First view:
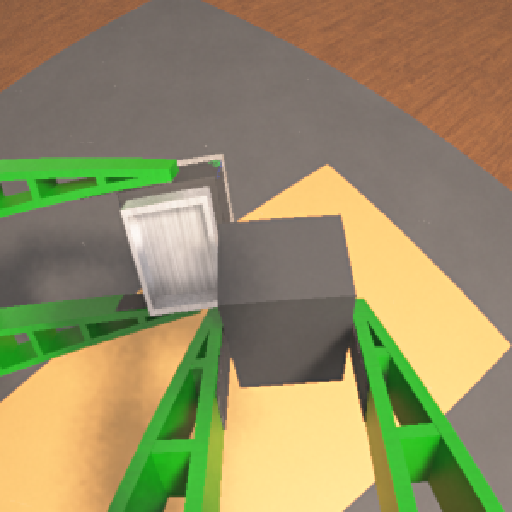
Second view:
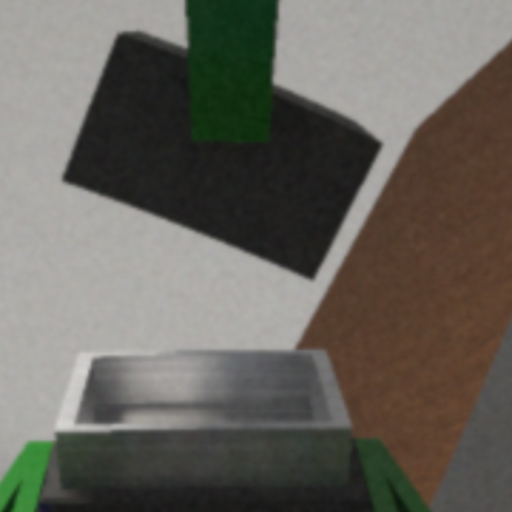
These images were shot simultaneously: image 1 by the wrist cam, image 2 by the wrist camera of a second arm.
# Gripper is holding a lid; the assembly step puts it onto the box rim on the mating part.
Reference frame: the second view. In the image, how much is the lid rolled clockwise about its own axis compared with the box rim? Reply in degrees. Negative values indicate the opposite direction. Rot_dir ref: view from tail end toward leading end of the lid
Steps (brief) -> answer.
Across its leading end, its midline runs from (77, 165) to (305, 256)
Matched to the box rim, that would run from (76, 166) to (305, 255)
So it's rolled about 2° clockwise
Answer: 2

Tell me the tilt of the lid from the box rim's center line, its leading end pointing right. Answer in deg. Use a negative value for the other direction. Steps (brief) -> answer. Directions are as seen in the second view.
Leading end at (193, 208)
10 mm back along its center line: (214, 159)
If it were straight, that would be at (191, 155)
The difference has a component of 22.7 px right
At about 5.72 px/mm, that's 22.7 / 5.72 = 4.0 mm
Its tail end leans asin(4.0 / 10) = 24° that way, so its leading end points left
Answer: -24

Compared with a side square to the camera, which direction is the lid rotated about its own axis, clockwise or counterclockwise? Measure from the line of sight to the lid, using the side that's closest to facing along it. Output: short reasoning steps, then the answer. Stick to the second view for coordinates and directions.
Across its leading end, its midline runs from (77, 165) to (305, 256)
Square to the camera, that would run from (78, 164) to (306, 258)
So it's rolled about 3° counterclockwise
Answer: counterclockwise

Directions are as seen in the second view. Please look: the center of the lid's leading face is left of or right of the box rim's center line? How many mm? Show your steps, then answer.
Leading end at (193, 208), box rim at (202, 385)
Gap along the axis ≈ 19.4 mm
Pushed straight on, it lands at (195, 308)
Its miss has a component of 6.4 px left
Scale that way ≈ 5.91 px/mm
Offset = 6.4 / 5.91 = 1.1 mm
Answer: left, 1.1 mm

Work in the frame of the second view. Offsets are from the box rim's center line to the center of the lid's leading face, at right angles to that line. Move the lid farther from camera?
No

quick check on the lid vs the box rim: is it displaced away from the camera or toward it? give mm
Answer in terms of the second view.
away from the camera, 34.9 mm
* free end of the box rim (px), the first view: (175, 259)
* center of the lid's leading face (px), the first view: (283, 270)
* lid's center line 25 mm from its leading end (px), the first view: (289, 344)
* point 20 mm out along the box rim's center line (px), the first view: (166, 289)
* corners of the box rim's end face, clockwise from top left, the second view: (79, 353), (325, 350), (352, 428), (54, 431)
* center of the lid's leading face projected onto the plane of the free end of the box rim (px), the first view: (280, 242)

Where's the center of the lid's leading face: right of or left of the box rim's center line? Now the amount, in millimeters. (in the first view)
right, 33.4 mm

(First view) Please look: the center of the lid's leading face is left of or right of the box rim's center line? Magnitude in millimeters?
right, 33.4 mm
